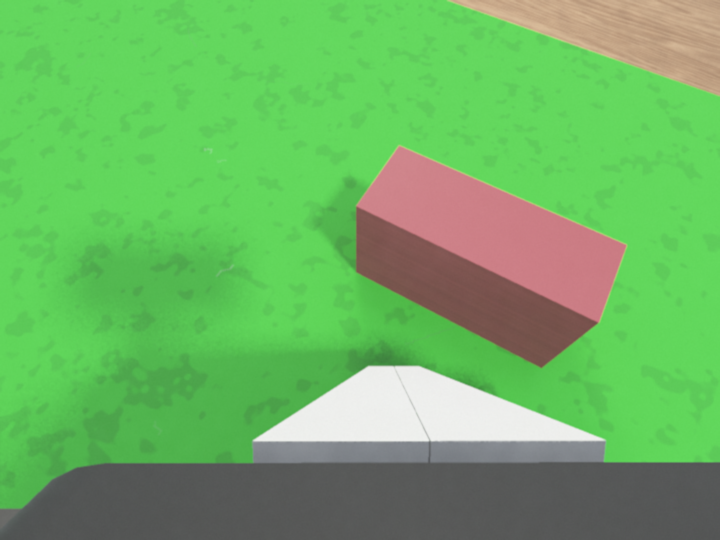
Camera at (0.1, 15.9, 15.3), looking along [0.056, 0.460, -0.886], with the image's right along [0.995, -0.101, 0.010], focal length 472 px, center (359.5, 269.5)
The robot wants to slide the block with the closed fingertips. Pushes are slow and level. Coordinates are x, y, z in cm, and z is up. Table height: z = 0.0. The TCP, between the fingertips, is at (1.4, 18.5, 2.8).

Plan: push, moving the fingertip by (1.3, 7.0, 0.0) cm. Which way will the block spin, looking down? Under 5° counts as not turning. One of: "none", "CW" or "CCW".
CW

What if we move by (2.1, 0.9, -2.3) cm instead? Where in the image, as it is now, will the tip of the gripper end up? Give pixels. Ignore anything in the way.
(450, 377)
